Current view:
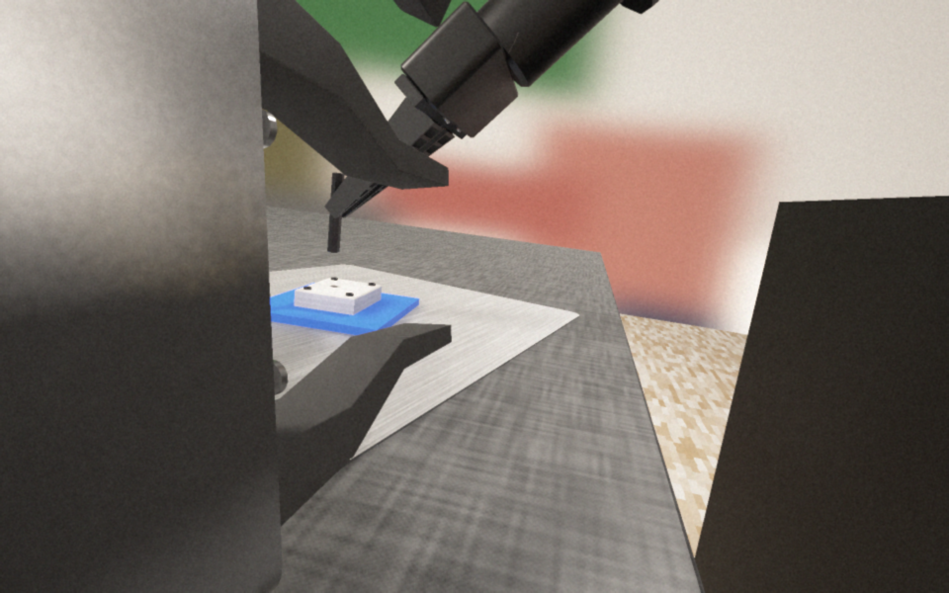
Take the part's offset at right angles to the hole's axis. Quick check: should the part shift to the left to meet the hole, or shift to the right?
It should shift to the right.
